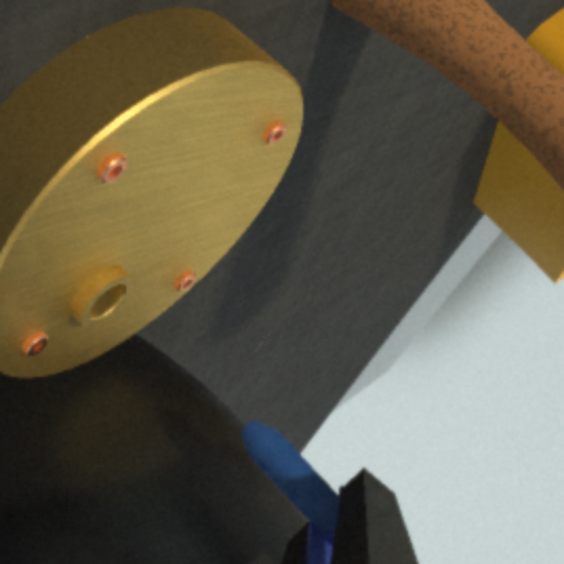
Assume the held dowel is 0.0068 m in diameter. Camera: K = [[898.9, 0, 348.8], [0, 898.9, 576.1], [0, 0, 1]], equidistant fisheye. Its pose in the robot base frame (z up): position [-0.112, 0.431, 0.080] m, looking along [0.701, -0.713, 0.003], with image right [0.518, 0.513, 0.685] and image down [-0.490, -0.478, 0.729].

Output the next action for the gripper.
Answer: Shift the held dowel 2.7 mm to the left and 10.7 mm nearer to the camera. Then push it straight in.
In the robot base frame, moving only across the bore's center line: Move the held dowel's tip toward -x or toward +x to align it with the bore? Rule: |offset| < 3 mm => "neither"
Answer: -x
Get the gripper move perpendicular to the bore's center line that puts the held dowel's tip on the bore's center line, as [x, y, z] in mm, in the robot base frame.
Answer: [-9.5, 5.6, 0.0]
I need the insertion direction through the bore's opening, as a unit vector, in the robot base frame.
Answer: [0.00, 0.00, -1.00]
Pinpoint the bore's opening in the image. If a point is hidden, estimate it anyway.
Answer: [107, 302]
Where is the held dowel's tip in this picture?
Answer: [247, 427]
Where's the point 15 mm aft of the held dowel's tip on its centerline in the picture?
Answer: [306, 489]
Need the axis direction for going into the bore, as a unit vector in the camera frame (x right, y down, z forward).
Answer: [-0.68, -0.73, 0.00]
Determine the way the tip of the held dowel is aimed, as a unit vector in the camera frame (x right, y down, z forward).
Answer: [-0.68, -0.73, 0.00]
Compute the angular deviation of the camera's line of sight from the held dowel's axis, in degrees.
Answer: 78.9
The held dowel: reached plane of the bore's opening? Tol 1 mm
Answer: No
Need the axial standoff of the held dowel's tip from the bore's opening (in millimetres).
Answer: 30.8
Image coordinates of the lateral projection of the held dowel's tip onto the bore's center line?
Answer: [227, 428]
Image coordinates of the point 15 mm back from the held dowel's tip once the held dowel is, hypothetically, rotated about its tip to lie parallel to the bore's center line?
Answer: [306, 489]
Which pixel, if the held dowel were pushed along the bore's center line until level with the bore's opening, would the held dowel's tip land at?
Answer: [134, 308]
